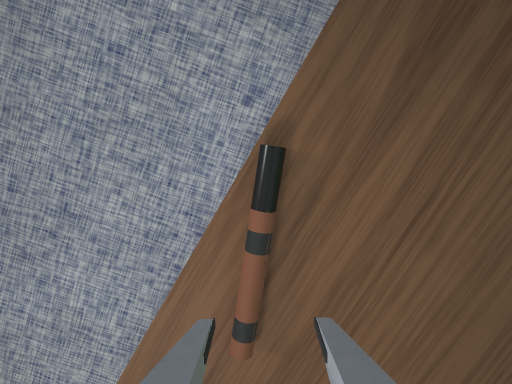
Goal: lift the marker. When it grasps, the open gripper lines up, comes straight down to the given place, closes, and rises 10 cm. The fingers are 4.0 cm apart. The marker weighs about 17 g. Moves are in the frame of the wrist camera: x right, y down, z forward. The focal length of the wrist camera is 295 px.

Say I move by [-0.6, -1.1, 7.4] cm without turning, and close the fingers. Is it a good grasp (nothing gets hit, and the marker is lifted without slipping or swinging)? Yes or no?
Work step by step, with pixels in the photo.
Open fingertips: [222, 255] and [283, 254]
Their height above the table: 0.6 cm
Way in: clear.
The fingers overlap it by 1.0 cm from their tips.
Width at the pads: 1.6 cm
Once gripped, the pads press on it about 10° from head-on.
Weight: about 17 g
Center of mass: [256, 253], 0.2 cm horizontally from the middle of where it's gripped
The pads can hold that.
Answer: Yes

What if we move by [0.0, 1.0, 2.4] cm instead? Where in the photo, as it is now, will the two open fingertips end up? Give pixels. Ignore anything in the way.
[222, 321] and [304, 320]

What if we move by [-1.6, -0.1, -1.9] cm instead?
[162, 344] and [279, 343]

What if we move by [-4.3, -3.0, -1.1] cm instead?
[94, 255] and [202, 253]
